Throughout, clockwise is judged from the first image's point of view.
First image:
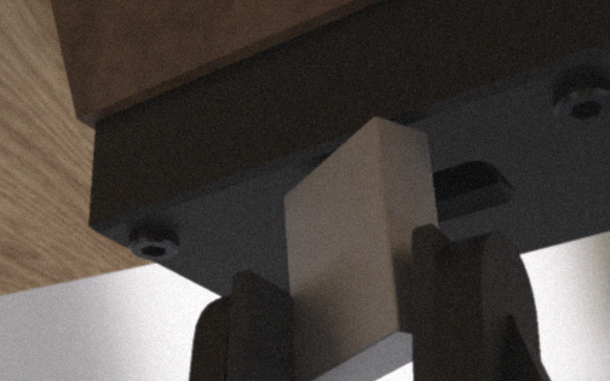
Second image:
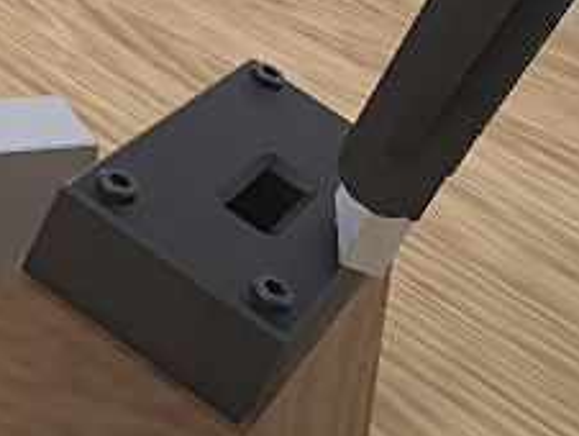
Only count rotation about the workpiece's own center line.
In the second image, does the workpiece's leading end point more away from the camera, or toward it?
Away
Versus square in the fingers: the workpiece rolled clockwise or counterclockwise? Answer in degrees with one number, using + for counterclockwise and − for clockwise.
25
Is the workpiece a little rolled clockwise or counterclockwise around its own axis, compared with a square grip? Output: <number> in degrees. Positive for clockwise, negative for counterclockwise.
-25
